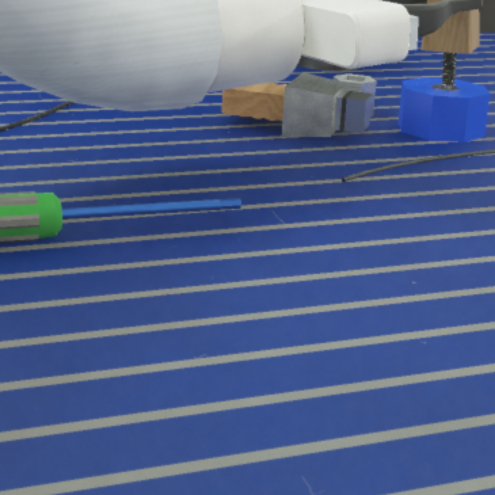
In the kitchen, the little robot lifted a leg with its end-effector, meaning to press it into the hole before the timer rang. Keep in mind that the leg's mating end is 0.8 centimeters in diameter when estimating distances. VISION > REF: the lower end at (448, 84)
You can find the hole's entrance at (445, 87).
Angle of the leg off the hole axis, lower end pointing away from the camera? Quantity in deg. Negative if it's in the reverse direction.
+1

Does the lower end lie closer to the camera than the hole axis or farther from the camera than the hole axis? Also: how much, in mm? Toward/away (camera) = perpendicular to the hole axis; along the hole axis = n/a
Can't tell exactly from this view: probably between 8 mm closer and 9 mm farther. A closer look or another angle would help.

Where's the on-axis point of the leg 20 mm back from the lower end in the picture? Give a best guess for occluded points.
(450, 52)

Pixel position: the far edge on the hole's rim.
(445, 85)

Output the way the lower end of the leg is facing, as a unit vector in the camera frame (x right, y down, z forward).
[0.02, 0.96, 0.28]

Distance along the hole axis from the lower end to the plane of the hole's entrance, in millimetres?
2 mm

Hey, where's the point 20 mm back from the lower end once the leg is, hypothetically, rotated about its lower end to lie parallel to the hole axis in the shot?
(451, 52)

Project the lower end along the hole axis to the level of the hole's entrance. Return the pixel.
(448, 87)

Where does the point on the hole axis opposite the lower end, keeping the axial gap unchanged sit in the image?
(445, 84)
